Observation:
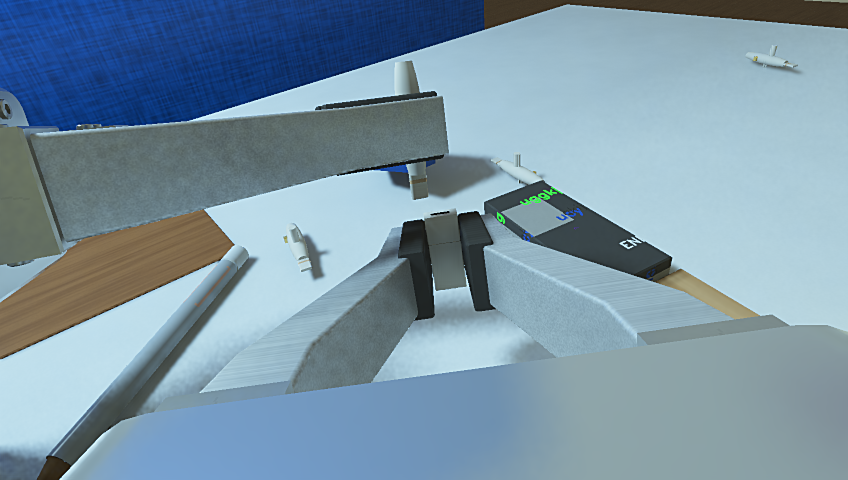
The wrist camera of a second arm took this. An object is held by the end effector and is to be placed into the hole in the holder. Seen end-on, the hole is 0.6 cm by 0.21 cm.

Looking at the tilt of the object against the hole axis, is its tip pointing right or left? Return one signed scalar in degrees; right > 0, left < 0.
-2
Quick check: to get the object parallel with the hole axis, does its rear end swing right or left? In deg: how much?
2° left
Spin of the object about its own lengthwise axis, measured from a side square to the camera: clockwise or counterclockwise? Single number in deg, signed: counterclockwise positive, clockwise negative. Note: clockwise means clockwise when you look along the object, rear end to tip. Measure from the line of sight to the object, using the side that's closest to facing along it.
+17
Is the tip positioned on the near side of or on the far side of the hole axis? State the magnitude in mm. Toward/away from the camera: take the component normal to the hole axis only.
2.6 mm to the far side
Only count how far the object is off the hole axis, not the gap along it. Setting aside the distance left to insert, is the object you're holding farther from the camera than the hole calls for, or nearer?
Farther
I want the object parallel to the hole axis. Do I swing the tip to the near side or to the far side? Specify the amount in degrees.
2° to the far side
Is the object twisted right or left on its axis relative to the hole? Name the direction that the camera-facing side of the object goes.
right
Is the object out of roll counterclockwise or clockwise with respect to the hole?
counterclockwise
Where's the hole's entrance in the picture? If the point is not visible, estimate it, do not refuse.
(440, 213)
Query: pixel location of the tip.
(420, 198)
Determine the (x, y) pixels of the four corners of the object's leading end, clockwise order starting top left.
(411, 199), (427, 196), (429, 197), (413, 200)
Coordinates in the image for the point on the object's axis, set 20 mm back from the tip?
(412, 131)
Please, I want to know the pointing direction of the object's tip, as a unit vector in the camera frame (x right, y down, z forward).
[0.12, 0.94, 0.31]
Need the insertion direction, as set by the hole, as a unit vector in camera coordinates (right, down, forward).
[0.15, 0.93, 0.34]
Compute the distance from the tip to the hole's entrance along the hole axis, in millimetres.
4.8
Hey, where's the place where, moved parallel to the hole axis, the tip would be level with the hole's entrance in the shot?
(422, 213)
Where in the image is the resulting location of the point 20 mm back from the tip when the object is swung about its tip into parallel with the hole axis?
(409, 132)
